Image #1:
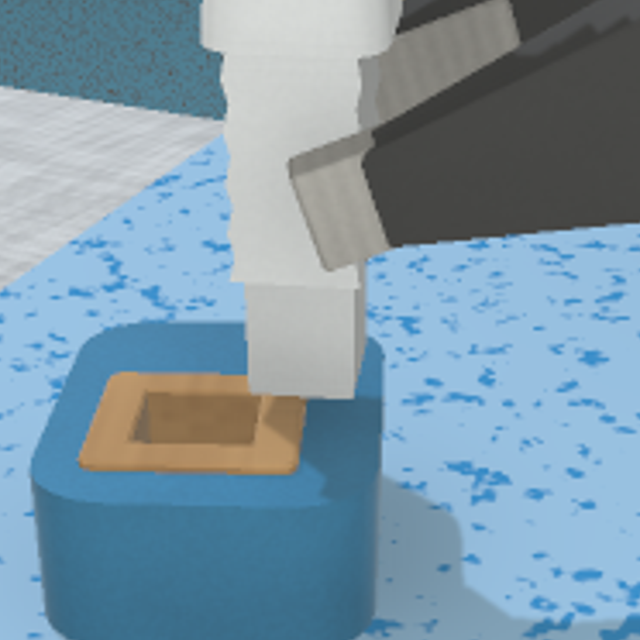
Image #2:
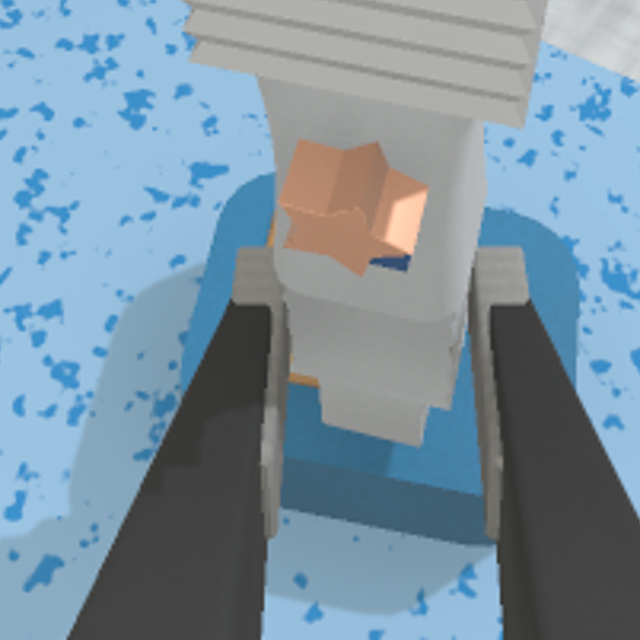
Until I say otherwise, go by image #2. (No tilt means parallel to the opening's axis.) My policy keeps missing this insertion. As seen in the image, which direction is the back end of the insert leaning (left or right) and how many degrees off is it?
Left, 5.8 degrees
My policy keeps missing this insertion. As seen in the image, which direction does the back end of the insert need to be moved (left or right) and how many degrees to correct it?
Right, 5.8 degrees
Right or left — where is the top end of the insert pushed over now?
It is pushed over to the left.
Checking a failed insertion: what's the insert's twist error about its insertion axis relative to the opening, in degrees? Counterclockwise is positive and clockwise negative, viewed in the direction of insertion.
-5.0°
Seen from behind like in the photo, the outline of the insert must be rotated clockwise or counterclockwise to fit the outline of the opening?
counterclockwise
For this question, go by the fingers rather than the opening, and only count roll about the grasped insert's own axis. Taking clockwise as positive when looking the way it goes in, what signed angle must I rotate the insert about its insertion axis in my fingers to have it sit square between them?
-13.8°
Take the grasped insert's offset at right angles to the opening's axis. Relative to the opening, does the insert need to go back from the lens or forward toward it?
Back from the lens, 11 mm.
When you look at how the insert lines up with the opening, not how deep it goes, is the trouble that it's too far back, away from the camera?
No
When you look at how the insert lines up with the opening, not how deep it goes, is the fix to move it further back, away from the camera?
Yes
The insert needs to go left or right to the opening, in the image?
Left
